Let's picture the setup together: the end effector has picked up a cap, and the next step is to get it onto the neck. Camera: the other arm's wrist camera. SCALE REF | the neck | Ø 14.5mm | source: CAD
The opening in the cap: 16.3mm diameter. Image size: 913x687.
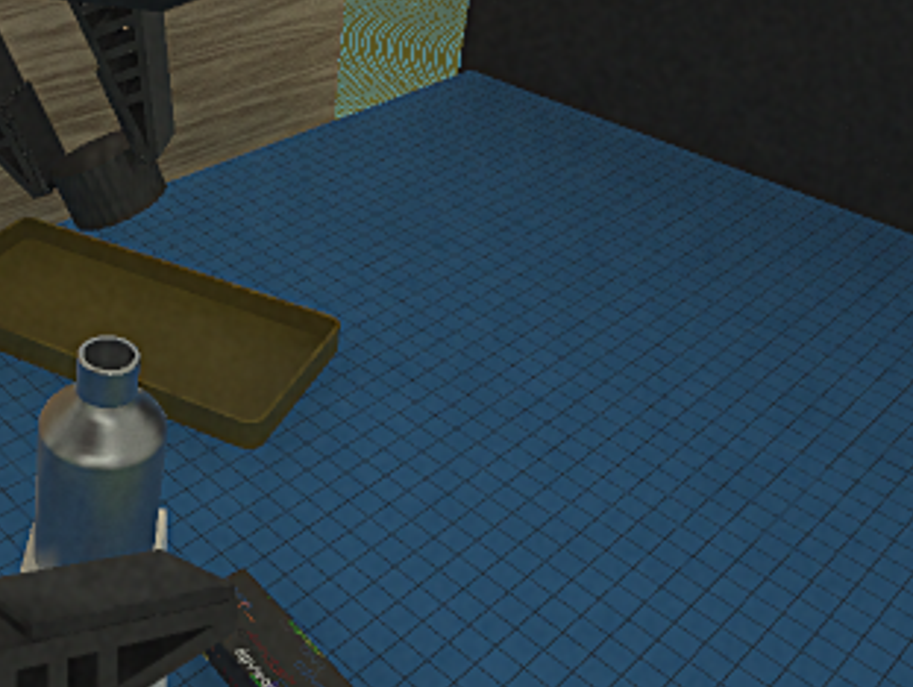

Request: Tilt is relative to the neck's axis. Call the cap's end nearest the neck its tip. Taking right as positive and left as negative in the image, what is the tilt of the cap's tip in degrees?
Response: 29°
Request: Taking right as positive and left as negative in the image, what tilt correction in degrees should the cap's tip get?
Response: -29°
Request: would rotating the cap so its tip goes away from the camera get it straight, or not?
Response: yes
